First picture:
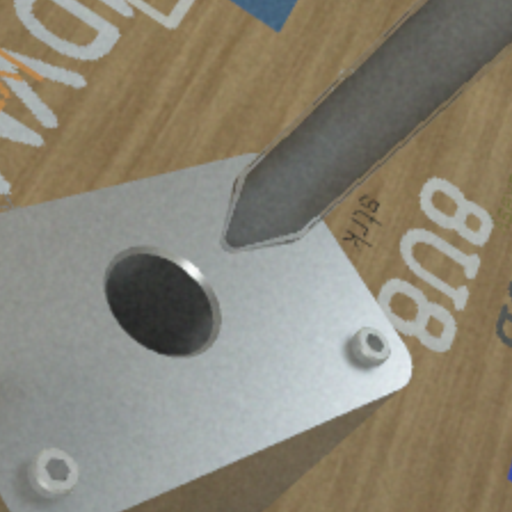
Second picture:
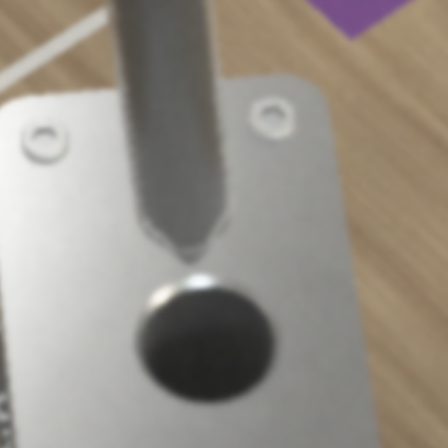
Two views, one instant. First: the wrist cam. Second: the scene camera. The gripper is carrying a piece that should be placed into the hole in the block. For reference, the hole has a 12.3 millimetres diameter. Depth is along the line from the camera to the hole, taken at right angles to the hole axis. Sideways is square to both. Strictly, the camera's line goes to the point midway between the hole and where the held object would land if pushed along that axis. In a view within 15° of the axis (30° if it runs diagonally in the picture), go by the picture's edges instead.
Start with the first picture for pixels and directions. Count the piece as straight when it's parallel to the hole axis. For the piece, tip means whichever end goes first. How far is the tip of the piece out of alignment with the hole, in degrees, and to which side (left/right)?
3 degrees, left

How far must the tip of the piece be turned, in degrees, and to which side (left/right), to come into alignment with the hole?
3 degrees, right
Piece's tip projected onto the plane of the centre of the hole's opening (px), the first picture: [162, 316]
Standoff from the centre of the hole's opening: 13 mm
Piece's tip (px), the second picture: [190, 254]
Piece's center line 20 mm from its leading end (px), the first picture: [345, 136]
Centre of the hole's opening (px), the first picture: [163, 300]

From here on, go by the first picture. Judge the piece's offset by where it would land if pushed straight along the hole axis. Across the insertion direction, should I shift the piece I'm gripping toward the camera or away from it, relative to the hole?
I should shift it away from the camera.

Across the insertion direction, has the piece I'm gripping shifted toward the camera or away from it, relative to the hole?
It has shifted toward the camera.
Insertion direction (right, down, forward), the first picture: [-0.58, 0.58, 0.57]
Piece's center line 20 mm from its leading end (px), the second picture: [174, 126]

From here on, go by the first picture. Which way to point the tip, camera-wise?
Toward the camera.

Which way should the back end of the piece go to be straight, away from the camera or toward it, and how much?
Away from the camera, 3 degrees.
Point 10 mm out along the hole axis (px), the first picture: [212, 247]
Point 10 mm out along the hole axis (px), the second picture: [209, 284]
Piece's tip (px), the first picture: [229, 243]
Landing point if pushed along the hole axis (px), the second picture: [189, 330]
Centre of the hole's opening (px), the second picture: [208, 340]

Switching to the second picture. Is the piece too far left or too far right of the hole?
left

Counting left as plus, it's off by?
2 mm
